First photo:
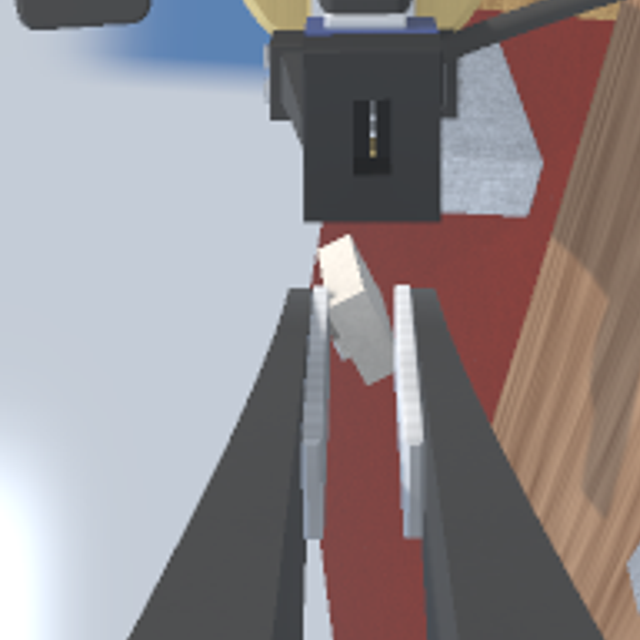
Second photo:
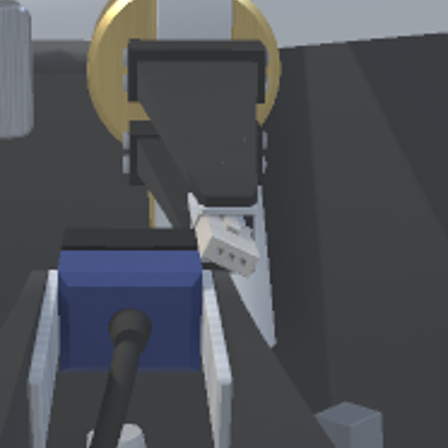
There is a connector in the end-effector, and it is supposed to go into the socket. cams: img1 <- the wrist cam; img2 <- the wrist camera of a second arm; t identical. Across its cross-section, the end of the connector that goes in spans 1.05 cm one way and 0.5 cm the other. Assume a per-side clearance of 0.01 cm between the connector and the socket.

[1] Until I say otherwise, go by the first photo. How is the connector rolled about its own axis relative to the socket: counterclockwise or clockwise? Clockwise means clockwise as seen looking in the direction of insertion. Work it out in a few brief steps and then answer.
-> Across its leading end, its midline runs from (333, 279) to (365, 264)
Matched to the socket, that would run from (331, 272) to (367, 271)
So it's rolled about 26° counterclockwise
Answer: counterclockwise
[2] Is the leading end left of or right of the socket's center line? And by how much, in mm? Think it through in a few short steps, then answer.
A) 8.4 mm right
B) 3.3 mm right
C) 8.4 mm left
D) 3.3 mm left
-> Leading end at (349, 272), socket at (372, 138)
Gap along the axis ≈ 0.6 mm
Pushed straight in, it lands at (349, 270)
Its miss has a component of 23.6 px left
Scale that way ≈ 7.21 px/mm
Offset = 23.6 / 7.21 = 3.3 mm
Answer: D
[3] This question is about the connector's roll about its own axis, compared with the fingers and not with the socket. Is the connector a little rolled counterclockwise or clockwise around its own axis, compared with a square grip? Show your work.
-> Across its leading end, its midline runs from (333, 279) to (365, 264)
Square in the fingers, that would run from (331, 272) to (367, 271)
So it's rolled about 26° counterclockwise
Answer: counterclockwise
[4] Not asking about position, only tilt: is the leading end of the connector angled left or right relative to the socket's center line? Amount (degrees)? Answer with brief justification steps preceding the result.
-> Leading end at (349, 272)
20 mm back along its center line: (363, 330)
If it were straight, that would be at (348, 330)
The difference has a component of 15.1 px right
At about 7.86 px/mm, that's 15.1 / 7.86 = 1.9 mm
Its tail end leans asin(1.9 / 20) = 5° that way, so its leading end points left
Answer: left, 5 degrees
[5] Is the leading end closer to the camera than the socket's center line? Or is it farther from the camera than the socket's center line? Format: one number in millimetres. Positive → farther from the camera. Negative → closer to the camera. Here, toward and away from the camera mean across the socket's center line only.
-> 19.3
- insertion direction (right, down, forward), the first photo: [-0.02, -0.28, 0.96]
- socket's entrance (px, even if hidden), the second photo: (130, 274)
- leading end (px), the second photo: (230, 256)
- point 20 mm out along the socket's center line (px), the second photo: (130, 237)
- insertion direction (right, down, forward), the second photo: [0.00, 0.28, -0.96]
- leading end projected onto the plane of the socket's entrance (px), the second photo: (230, 258)
